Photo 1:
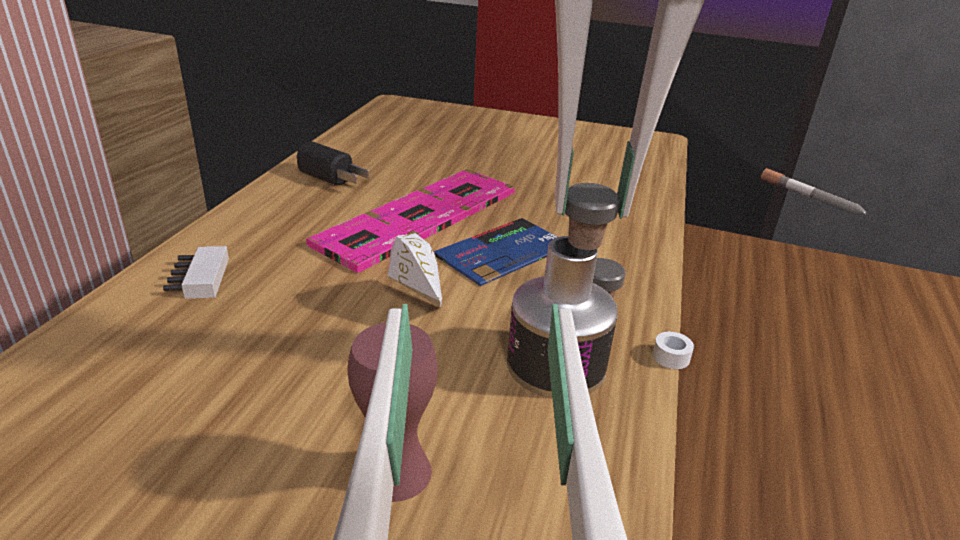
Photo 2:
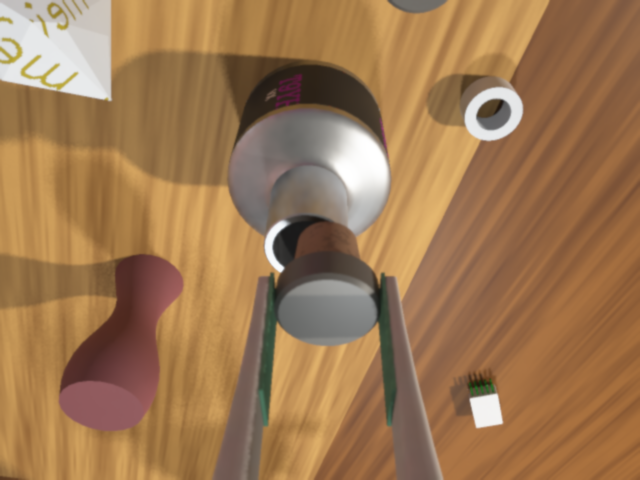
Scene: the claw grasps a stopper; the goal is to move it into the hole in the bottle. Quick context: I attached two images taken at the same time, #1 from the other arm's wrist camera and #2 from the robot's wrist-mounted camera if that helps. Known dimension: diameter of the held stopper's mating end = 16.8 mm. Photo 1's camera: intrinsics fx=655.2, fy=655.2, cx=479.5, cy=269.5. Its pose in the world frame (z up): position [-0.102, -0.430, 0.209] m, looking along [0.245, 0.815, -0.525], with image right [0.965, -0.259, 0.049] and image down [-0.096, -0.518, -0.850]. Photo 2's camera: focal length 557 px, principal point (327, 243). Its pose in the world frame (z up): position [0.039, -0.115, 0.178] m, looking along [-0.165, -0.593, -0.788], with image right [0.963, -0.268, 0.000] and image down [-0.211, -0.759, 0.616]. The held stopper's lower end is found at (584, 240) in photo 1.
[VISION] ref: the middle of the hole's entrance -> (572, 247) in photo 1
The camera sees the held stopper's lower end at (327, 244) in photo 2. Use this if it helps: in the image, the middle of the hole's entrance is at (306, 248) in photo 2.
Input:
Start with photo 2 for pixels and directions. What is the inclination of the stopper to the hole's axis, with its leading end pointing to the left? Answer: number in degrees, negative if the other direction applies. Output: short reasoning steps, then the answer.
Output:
Leading end at (327, 244)
20 mm back along its center line: (327, 303)
If it were straight, that would be at (327, 300)
The difference has a component of 0.1 px to the right
At about 4.51 px/mm, that's 0.1 / 4.51 = 0.0 mm
Its rear end leans asin(0.0 / 20) = 0° that way
=> 0

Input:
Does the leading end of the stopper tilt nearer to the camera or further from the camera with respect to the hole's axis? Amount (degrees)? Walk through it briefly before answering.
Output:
Leading end at (327, 244)
20 mm back along its center line: (327, 303)
If it were straight, that would be at (327, 300)
The difference has a component of 3.4 px further from the camera
At about 3.26 px/mm, that's 3.4 / 3.26 = 1.0 mm
Its rear end leans asin(1.0 / 20) = 3° that way, so its leading end points nearer to the camera
=> 3 deg nearer

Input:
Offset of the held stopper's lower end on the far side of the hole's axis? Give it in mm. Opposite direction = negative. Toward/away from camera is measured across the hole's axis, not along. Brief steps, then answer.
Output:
Photo 2: leading end at (327, 244), hole at (306, 248)
Photo 1: leading end at (584, 240), hole at (572, 247)
Let g be the gap along the axis, d the offset away from photo 2's camera, and s the offset to the right in photo 2
s ≈ 5.3 mm
In photo 2 it looks -1.3 mm out along the axis: 0.62 g + 0.78 d - 0.02 s = -1.3
In photo 1 it looks 3.5 mm out along the axis: 0.88 g - 0.48 d + 0.07 s = 3.5
Solving: g = 1.9 mm, d = -3.0 mm
=> -3.0

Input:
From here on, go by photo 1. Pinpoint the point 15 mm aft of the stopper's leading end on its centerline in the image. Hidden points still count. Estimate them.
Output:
(589, 211)

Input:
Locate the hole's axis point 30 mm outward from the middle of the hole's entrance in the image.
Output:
(581, 184)

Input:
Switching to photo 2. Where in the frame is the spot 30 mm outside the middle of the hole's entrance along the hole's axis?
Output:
(302, 336)

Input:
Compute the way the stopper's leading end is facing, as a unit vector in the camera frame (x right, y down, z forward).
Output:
[0.00, -0.66, 0.75]

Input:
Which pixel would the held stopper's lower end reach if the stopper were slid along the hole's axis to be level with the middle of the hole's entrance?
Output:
(327, 239)

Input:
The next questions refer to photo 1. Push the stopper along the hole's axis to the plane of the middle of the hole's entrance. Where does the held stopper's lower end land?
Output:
(584, 244)

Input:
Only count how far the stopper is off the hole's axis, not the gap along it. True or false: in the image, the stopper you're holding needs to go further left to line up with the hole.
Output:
True

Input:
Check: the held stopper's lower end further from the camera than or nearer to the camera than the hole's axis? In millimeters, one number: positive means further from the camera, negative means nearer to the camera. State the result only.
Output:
3.8
